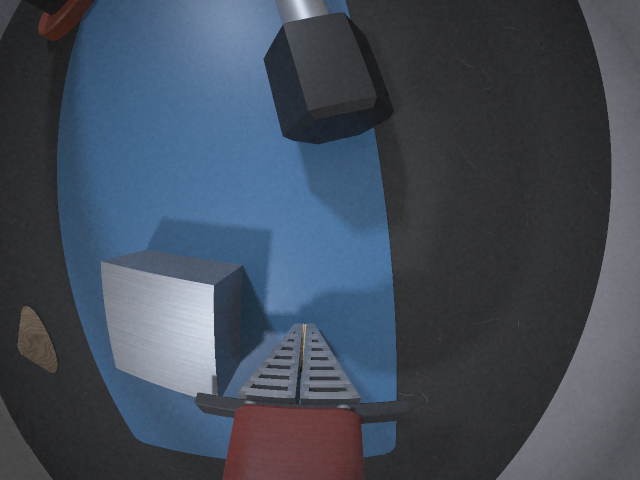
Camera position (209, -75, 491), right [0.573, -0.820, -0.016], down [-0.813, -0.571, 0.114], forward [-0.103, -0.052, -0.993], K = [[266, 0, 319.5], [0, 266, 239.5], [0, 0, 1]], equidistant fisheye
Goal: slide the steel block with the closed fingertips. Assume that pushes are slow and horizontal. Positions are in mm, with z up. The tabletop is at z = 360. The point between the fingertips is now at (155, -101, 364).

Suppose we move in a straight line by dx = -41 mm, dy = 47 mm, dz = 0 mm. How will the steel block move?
It slides, and turns clockwise by about 45° (seen from above).

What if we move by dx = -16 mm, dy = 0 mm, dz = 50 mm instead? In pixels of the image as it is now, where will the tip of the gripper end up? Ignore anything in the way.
(271, 410)

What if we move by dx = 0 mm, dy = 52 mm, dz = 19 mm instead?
(206, 279)

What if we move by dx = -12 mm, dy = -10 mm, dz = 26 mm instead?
(304, 379)

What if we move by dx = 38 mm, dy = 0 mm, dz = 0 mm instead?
(348, 269)

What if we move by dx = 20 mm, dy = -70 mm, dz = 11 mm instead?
(431, 369)

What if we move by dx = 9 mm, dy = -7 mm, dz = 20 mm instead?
(325, 339)
